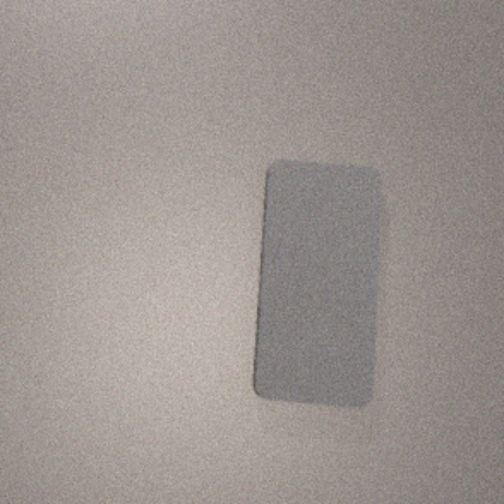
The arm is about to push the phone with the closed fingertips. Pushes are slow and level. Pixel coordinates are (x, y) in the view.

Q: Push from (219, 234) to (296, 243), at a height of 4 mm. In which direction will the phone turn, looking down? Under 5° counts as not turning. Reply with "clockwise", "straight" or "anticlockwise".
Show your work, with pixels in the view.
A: In the view, it goes mostly right.
The center of mass is at (318, 281).
The push's line passes above the center of mass.
Pushing right, above the center of mass, turns it clockwise.
Answer: clockwise
